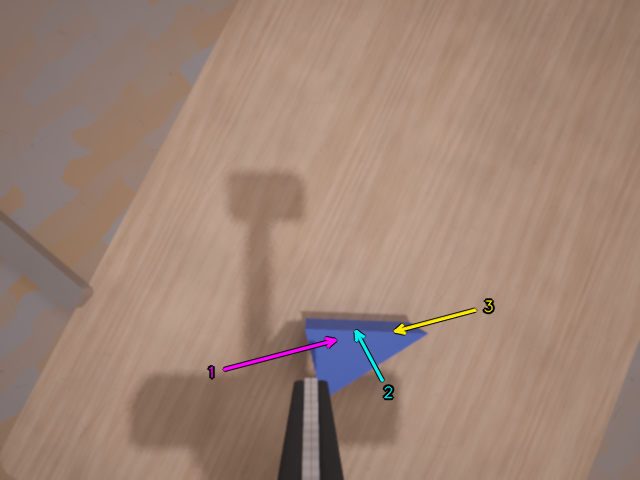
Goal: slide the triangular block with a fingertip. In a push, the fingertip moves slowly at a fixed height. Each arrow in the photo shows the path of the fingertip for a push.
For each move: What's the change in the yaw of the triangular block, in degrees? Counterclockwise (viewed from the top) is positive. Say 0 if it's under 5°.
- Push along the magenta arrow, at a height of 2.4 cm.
-12
